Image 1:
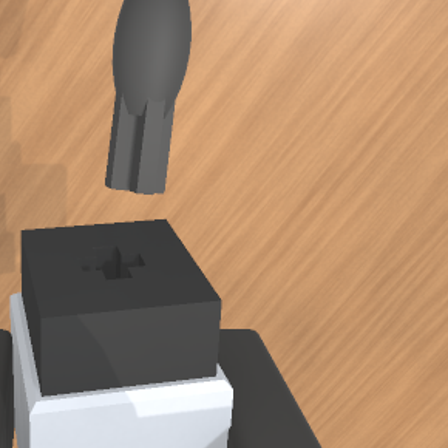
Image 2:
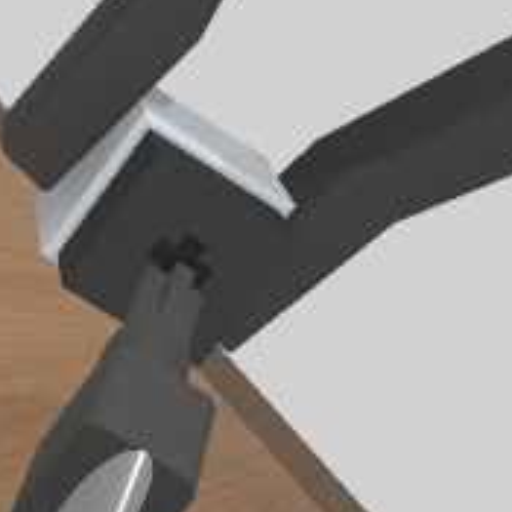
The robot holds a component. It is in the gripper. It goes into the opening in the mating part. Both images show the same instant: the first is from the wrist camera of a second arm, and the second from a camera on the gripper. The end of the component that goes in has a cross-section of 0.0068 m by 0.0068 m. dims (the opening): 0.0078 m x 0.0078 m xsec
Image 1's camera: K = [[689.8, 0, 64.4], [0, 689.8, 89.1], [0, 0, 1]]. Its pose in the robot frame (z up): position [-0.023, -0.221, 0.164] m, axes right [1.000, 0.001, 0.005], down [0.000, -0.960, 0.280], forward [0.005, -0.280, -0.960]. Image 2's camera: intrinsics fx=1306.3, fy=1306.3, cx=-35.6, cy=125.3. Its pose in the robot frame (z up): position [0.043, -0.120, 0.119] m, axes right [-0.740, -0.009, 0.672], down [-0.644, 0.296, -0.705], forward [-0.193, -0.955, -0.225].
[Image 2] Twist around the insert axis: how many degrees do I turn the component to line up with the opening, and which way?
5°, clockwise
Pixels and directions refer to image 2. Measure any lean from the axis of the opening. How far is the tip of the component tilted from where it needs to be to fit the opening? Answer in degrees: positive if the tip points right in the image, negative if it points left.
+19°
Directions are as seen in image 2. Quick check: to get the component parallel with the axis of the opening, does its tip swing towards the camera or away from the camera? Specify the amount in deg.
2° away
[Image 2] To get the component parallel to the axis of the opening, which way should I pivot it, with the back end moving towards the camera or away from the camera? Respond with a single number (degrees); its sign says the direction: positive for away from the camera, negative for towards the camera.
-2
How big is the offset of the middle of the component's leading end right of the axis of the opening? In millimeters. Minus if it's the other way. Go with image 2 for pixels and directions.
-2
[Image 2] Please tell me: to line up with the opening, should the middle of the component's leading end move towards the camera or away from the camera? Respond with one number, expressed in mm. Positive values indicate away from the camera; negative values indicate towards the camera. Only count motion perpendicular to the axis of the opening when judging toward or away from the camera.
2
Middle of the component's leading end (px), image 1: (134, 190)
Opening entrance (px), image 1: (111, 261)
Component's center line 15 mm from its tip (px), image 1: (149, 65)
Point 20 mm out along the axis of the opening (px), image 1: (115, 105)
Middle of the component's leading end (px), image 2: (171, 286)
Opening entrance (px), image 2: (179, 264)
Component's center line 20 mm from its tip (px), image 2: (136, 391)
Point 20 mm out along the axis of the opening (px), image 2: (206, 341)
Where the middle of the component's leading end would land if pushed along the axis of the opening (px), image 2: (161, 253)
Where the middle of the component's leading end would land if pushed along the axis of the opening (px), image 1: (132, 260)
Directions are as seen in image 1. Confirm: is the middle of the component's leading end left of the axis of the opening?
No
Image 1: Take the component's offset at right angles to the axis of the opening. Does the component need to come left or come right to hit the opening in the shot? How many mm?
Left, 2 mm
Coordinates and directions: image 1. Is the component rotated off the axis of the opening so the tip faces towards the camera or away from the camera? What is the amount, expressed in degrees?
19° towards
